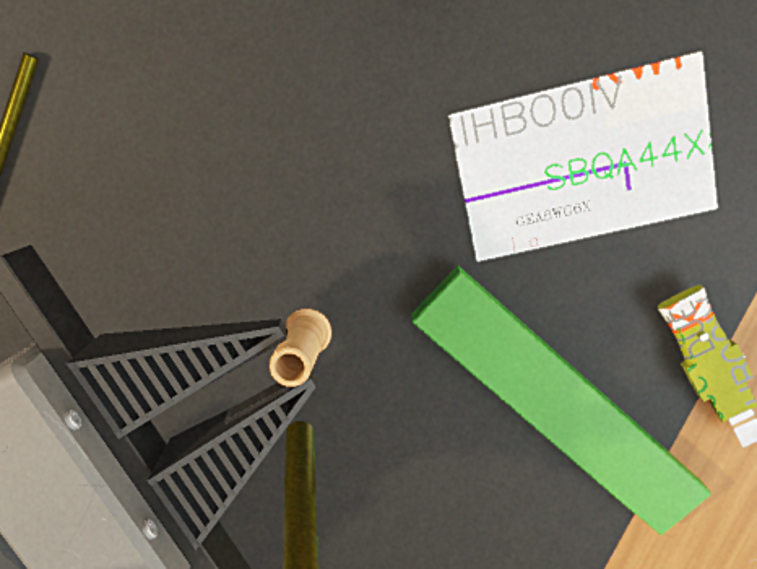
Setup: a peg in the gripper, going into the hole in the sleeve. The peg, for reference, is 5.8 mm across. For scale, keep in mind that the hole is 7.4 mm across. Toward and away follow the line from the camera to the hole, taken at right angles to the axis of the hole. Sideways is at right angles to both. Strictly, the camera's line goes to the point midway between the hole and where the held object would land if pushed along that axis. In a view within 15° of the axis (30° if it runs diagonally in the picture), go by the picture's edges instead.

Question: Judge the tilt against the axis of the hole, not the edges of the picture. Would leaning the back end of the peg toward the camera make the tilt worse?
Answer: No

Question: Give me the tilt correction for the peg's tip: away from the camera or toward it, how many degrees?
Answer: Away from the camera, 7°

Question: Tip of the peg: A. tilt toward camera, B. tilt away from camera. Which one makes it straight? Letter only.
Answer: B

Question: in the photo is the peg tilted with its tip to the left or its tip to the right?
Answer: left

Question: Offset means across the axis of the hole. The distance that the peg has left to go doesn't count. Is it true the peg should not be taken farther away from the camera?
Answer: No

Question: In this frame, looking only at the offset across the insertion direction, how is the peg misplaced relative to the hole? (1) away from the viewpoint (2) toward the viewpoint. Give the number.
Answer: 2

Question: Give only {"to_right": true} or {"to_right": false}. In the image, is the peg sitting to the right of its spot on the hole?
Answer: {"to_right": true}
